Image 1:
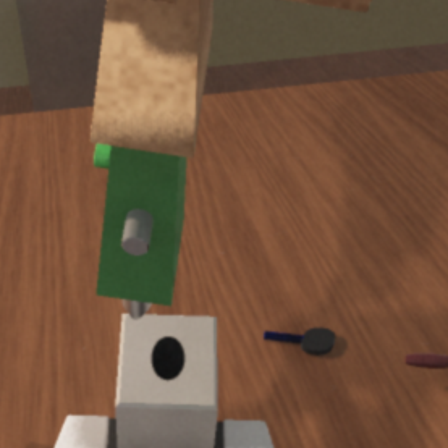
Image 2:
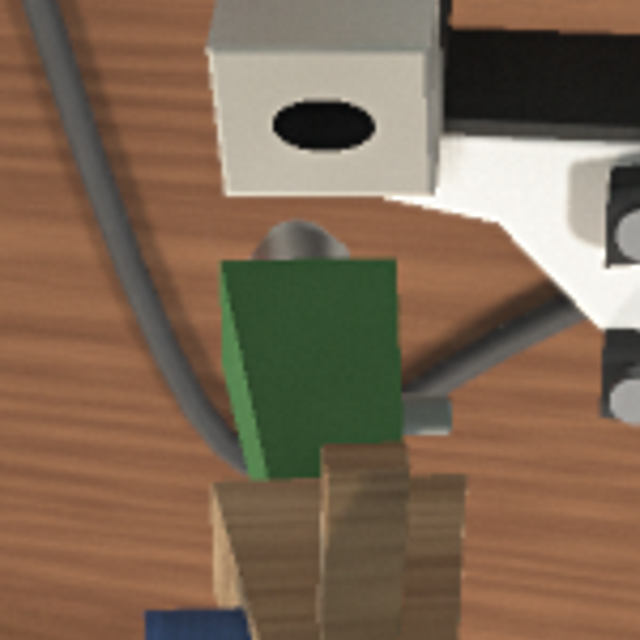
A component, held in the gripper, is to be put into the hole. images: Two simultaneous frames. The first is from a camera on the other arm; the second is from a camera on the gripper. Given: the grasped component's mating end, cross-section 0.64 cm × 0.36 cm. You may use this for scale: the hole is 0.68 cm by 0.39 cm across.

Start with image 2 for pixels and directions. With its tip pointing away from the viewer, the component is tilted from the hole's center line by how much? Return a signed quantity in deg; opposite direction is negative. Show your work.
Tip at [296, 233]
30 mm back along its center line: [338, 533]
If it were straight, that would be at [246, 562]
The difference has a component of 36.2 px toward the viewer
At about 12.94 px/mm, that's 36.2 / 12.94 = 2.8 mm
Its tail end leans asin(2.8 / 30) = 5° that way, so its tip points away from the viewer
Final answer: 5
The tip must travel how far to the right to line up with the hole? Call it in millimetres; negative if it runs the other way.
0.7
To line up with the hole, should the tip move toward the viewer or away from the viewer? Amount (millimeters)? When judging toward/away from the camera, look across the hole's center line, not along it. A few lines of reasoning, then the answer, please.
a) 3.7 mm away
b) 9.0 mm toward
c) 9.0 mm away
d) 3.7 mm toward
Image 2: tip at [296, 233], hole at [323, 125]
Image 1: tip at [137, 306], hole at [168, 357]
Let g be the gap along the axis, d the offset away from image 2's camera, and s the offset to the right in image 2
s ≈ -0.7 mm
In image 2 it looks 6.8 mm out along the axis: 0.56 g + 0.83 d = 6.8
In image 1 it looks -3.5 mm across the axis (right is positive): -0.98 d - 0.2 s = -3.5
Solving: g = 6.6 mm, d = 3.7 mm
Final answer: d
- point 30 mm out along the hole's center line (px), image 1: [175, 125]
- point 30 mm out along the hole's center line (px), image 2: [278, 434]
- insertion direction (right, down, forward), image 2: [0.07, -0.77, 0.64]
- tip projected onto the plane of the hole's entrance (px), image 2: [306, 172]
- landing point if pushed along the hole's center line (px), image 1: [138, 347]
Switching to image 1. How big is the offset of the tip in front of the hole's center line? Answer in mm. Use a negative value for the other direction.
-1.5
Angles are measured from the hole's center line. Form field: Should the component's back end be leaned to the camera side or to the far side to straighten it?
The back end should be leaned 10° to the far side.
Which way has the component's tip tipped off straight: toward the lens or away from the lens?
Away from the lens, by 10°.
